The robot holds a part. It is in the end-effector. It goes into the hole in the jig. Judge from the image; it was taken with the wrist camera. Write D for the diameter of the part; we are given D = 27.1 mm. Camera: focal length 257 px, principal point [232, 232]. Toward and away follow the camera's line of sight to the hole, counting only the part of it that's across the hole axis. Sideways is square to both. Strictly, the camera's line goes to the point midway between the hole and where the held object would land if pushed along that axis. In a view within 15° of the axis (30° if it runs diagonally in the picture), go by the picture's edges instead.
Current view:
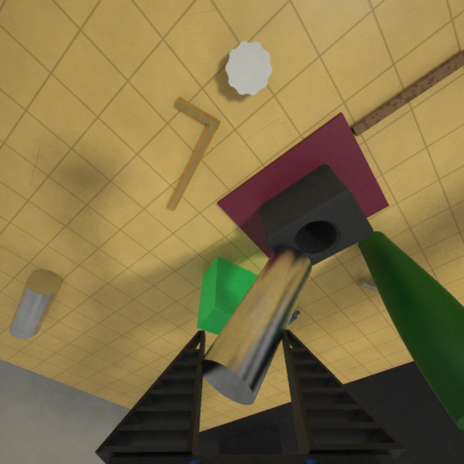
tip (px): [291, 263]
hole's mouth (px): [316, 239]
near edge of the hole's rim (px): [311, 224]
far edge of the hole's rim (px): [321, 254]
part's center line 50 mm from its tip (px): [259, 320]
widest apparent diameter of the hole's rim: 43 px
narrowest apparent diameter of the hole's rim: 31 px
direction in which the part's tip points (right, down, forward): [0.49, -0.50, 0.71]
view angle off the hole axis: 41°
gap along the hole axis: 9.3 mm

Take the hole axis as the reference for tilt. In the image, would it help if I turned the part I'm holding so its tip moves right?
No

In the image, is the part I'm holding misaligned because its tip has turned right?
Yes

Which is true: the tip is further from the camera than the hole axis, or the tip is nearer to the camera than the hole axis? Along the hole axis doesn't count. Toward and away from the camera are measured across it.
further

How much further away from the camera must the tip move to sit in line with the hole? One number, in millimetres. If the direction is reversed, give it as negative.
-4.8

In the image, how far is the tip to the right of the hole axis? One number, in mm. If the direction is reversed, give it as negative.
-20.5

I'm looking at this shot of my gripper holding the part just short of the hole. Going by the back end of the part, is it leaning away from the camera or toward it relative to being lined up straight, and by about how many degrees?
Toward the camera, 13°
